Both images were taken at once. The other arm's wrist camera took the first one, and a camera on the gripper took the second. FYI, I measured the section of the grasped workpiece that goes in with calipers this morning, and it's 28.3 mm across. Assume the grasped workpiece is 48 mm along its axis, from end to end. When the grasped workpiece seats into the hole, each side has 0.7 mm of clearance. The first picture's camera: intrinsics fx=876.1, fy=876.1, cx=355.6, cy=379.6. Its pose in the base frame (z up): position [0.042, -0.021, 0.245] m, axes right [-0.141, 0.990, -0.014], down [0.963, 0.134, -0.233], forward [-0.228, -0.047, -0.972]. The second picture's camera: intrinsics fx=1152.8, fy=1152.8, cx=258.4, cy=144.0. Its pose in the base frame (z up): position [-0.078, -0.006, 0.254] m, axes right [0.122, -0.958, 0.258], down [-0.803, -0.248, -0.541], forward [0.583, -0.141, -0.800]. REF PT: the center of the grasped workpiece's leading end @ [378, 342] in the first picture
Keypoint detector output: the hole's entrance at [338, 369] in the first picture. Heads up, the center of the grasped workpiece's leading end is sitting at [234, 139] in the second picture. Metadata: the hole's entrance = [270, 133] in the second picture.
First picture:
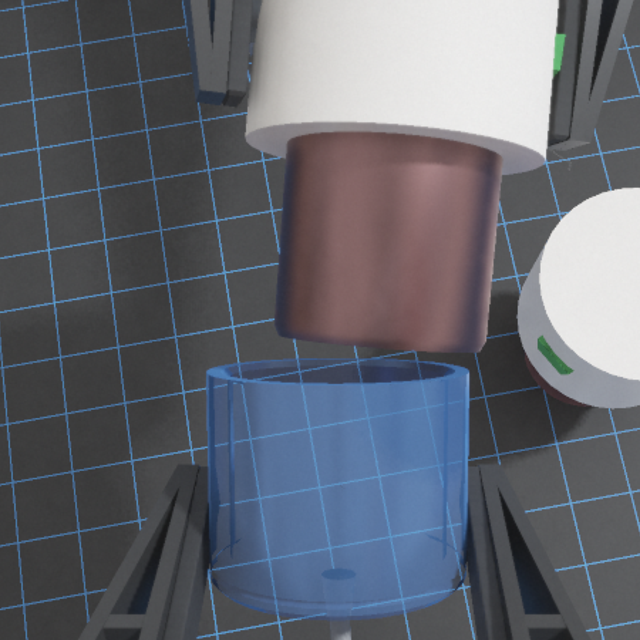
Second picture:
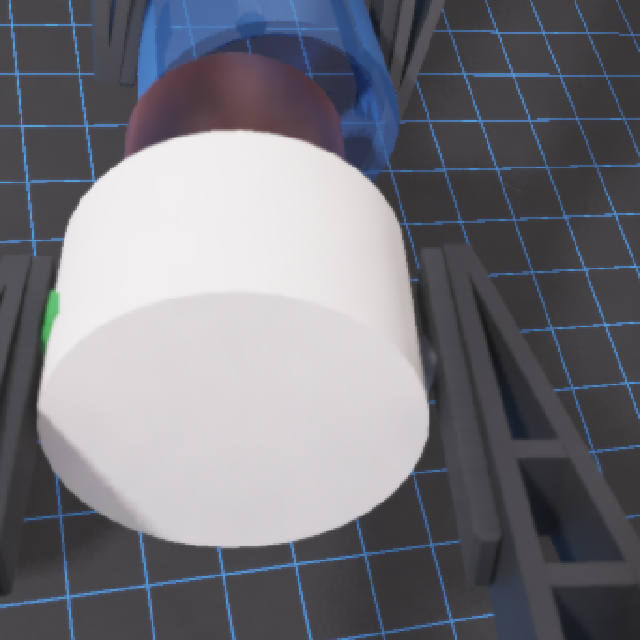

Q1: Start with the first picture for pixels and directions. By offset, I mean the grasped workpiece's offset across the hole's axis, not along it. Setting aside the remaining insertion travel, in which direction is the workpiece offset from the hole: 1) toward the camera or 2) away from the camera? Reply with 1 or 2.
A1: 1
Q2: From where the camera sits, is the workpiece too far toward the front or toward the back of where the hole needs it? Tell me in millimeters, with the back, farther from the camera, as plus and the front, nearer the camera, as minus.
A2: -0.9 mm
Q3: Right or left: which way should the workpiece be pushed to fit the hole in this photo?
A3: It should be pushed to the left.
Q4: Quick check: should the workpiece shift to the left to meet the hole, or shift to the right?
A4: It should shift to the left.
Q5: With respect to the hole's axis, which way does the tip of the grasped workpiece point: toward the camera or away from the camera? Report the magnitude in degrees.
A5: toward, 1°
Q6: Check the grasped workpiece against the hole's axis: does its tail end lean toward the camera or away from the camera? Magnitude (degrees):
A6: away, 1°
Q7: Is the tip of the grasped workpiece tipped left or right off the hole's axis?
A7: left
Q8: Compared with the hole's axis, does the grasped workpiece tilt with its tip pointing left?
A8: yes
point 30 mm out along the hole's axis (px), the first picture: [337, 142]
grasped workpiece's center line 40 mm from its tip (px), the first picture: [404, 35]
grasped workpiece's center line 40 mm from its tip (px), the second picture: [234, 368]
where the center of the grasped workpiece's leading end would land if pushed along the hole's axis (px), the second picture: [232, 122]
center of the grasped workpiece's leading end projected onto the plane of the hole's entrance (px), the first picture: [378, 370]
